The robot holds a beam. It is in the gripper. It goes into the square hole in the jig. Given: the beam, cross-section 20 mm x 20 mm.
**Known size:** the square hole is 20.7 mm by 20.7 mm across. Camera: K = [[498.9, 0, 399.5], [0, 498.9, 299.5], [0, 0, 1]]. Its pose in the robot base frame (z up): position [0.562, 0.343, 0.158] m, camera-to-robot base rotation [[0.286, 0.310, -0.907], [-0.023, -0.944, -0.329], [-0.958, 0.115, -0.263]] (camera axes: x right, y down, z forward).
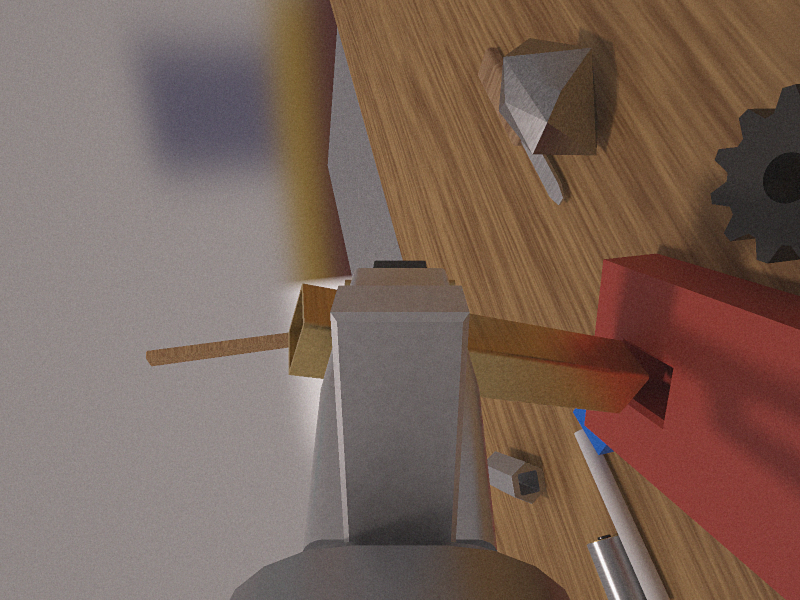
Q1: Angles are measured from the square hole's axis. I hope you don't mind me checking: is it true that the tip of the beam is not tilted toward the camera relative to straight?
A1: Yes
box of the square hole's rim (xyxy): [619, 344, 668, 421]
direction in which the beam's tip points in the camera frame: [0.93, 0.17, 0.33]
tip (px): (619, 376)
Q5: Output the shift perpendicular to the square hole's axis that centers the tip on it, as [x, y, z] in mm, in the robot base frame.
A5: [5.7, -0.2, 0.0]
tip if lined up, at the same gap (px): (630, 384)
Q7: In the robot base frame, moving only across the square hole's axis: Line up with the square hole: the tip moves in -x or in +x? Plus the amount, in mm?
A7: 5.7 mm +x
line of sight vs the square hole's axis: 51°
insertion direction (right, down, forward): [0.96, -0.11, 0.26]
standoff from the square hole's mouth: 5.3 mm
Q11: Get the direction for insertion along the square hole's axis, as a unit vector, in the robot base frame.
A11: [0.00, 0.00, -1.00]
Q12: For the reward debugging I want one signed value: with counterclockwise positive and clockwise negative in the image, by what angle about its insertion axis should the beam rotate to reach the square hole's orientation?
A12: 19°
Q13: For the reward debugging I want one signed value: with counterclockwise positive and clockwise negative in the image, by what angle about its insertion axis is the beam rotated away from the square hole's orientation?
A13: -19°
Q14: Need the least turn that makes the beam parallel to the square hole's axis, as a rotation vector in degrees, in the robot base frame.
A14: [17, 1, 0]
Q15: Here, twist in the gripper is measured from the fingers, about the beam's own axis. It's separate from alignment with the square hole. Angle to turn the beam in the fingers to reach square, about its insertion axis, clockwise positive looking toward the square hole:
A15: -14°
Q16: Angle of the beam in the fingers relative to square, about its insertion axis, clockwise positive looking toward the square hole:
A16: +14°
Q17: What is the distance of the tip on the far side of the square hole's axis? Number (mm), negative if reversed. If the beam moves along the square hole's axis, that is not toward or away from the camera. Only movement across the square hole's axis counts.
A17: 4.6
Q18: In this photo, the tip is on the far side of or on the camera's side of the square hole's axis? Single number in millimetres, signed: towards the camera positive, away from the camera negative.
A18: -4.6
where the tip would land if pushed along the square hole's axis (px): (631, 374)
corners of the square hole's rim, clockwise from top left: (626, 344), (668, 368), (659, 421), (619, 393)
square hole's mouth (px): (642, 381)
